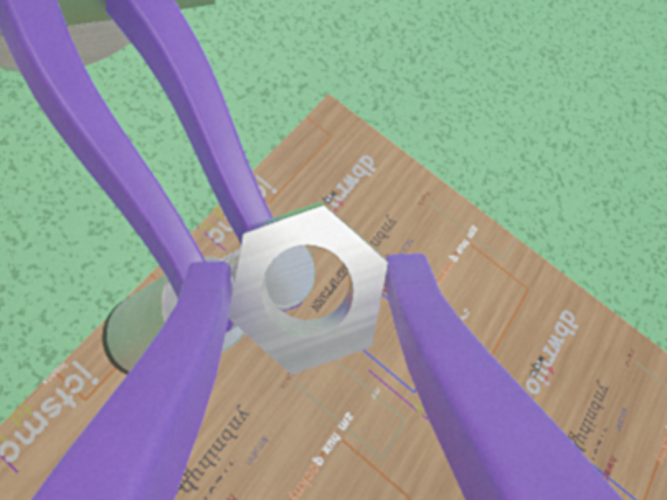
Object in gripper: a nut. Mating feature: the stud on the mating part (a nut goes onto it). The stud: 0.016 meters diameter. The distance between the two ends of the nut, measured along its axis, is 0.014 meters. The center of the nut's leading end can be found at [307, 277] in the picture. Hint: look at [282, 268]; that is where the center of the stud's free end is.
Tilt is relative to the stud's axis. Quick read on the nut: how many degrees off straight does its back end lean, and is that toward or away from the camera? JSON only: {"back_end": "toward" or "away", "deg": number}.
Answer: {"back_end": "toward", "deg": 32}
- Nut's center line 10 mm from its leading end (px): [307, 286]
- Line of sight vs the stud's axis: 27°
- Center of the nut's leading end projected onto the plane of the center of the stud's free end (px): [282, 287]
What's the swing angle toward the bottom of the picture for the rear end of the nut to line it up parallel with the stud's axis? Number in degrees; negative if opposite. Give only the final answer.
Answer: -8
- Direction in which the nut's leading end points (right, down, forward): [0.02, 0.06, 1.00]
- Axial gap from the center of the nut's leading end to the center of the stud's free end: 12 mm
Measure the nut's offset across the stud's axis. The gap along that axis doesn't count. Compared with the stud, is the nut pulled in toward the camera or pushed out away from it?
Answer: Pulled in
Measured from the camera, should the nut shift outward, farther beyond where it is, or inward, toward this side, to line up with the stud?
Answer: Outward
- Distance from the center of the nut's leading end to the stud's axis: 4 mm
